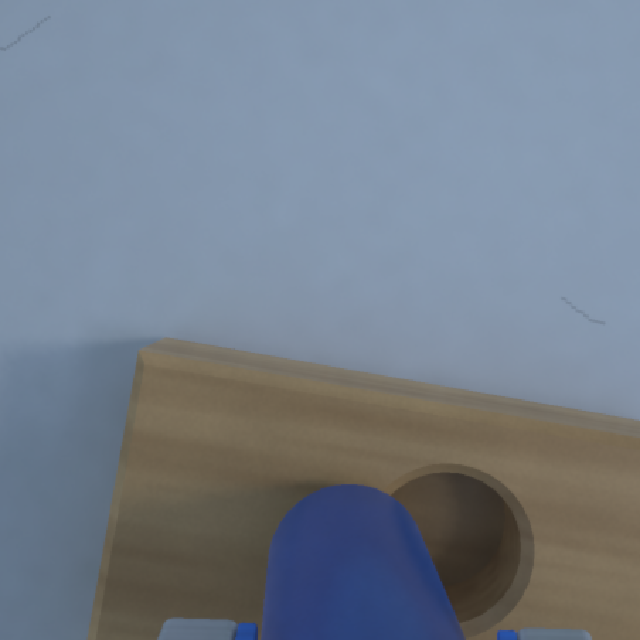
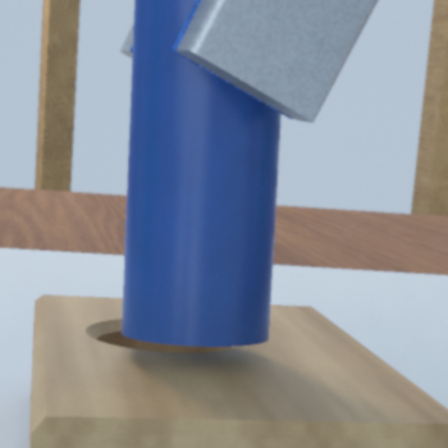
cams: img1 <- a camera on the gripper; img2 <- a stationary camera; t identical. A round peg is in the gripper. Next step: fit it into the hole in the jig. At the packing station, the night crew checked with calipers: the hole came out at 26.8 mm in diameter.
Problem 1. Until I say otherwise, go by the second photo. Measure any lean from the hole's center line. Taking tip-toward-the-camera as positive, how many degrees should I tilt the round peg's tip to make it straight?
-4.0 degrees

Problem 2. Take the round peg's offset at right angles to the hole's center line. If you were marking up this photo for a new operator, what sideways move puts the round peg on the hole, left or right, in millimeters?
Left, 5.6 mm

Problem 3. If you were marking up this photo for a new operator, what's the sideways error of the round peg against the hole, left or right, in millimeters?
Right, 5.6 mm

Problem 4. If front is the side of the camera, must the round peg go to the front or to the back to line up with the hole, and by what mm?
To the back, 16.0 mm.
